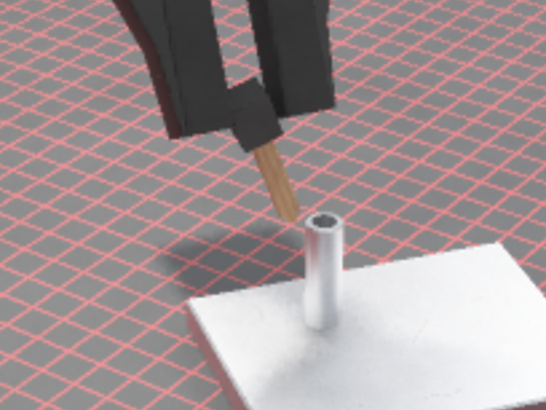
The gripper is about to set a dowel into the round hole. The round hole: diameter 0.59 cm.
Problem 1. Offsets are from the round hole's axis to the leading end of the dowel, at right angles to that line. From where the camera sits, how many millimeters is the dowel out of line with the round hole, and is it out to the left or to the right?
7.1 mm, to the left
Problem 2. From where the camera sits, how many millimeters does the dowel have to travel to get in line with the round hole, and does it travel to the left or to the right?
7.1 mm, to the right
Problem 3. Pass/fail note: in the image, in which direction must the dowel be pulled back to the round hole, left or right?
Right
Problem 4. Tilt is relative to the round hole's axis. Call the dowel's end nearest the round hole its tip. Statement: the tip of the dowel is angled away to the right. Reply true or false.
true
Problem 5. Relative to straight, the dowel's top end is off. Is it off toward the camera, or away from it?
toward
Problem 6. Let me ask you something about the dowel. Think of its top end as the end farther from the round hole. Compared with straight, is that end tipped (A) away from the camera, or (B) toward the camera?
B
